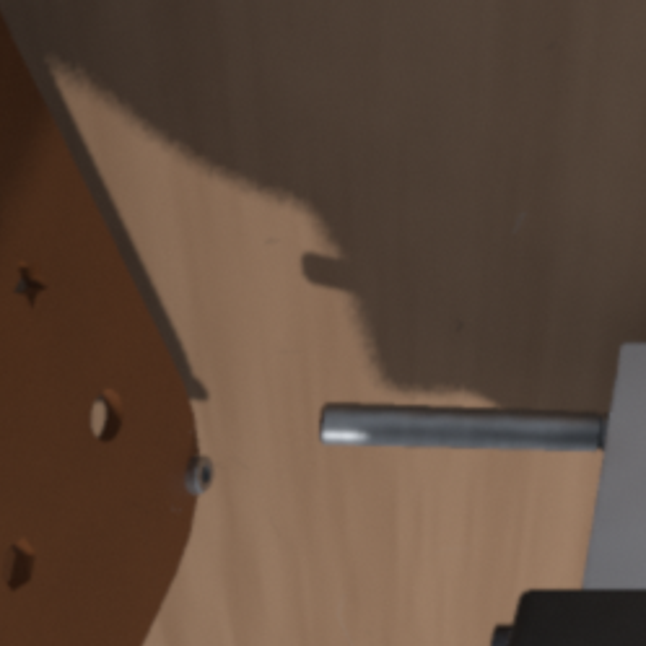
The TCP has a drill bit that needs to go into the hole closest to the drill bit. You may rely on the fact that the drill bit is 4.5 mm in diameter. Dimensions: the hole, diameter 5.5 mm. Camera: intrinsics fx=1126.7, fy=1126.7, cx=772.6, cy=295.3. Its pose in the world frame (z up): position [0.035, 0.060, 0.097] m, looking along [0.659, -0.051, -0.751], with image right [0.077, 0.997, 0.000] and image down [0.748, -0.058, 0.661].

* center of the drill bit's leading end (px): [320, 422]
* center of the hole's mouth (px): [107, 415]
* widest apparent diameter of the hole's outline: 53 px
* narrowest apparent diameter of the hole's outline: 31 px
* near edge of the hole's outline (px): [91, 415]
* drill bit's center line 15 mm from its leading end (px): [468, 427]
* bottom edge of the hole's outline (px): [106, 442]
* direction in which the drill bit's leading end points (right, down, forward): [-0.95, -0.07, -0.29]
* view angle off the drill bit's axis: 86°
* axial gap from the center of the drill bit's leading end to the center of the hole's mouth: 21.4 mm
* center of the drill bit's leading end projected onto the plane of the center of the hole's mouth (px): [117, 422]
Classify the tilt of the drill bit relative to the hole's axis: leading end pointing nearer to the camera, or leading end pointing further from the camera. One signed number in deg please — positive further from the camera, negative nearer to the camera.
-17
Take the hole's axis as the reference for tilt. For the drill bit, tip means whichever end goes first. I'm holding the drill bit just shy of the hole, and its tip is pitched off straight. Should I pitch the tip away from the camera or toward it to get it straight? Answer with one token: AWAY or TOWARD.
AWAY
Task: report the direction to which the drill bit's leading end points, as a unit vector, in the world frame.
[-0.32, -0.93, 0.17]
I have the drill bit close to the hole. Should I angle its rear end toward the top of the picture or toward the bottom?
Top
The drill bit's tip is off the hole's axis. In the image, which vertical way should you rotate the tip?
Down
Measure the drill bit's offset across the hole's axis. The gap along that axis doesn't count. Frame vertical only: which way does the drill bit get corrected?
Toward the top
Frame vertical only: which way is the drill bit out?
Toward the bottom
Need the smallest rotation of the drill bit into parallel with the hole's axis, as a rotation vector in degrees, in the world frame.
[10, -1, 14]
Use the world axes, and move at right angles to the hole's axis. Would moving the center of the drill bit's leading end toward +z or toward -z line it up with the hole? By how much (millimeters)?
0.7 mm +z
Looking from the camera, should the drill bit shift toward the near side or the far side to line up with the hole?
Near side
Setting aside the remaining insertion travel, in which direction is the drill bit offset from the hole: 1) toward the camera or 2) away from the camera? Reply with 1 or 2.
2
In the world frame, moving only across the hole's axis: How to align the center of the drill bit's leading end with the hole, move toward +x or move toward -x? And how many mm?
1.8 mm -x
